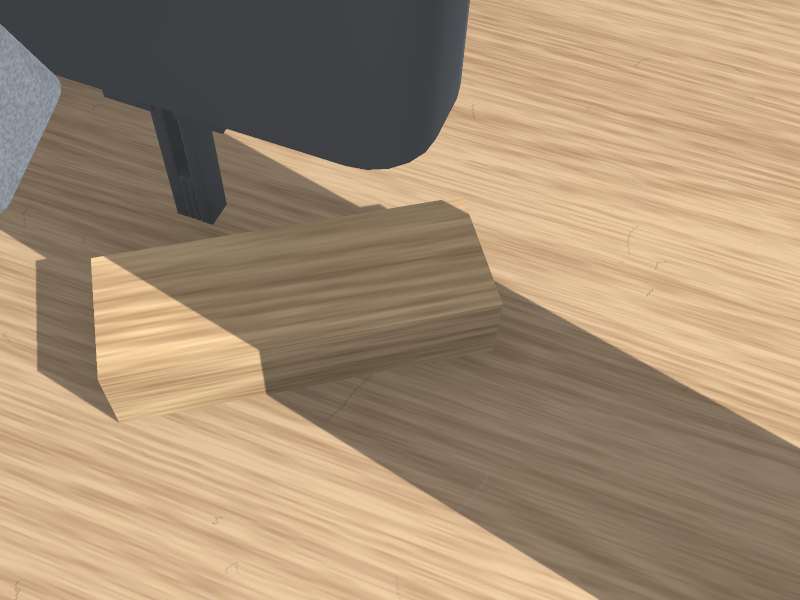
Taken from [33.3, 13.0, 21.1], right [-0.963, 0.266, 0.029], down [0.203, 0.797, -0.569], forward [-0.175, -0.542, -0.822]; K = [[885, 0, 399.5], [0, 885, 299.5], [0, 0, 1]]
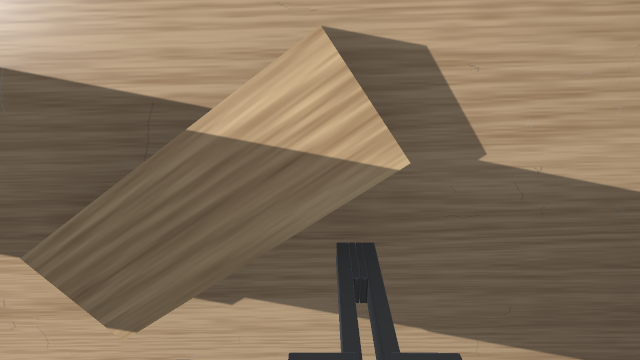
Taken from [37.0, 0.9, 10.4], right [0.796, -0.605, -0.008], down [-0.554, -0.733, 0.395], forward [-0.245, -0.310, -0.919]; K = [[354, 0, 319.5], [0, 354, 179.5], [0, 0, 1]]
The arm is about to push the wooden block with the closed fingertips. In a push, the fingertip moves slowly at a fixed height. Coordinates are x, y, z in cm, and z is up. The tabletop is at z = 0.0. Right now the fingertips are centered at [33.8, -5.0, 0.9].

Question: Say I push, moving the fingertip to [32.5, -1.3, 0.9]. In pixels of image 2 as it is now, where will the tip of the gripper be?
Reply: [247, 193]

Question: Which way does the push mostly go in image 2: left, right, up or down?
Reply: left

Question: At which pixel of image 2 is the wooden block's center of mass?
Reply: [214, 195]

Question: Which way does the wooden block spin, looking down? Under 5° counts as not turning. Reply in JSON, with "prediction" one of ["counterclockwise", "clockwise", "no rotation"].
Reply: {"prediction": "counterclockwise"}

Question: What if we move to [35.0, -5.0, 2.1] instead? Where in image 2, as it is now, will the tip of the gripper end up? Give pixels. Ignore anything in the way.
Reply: [393, 256]

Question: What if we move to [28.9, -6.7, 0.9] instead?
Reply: [271, 350]
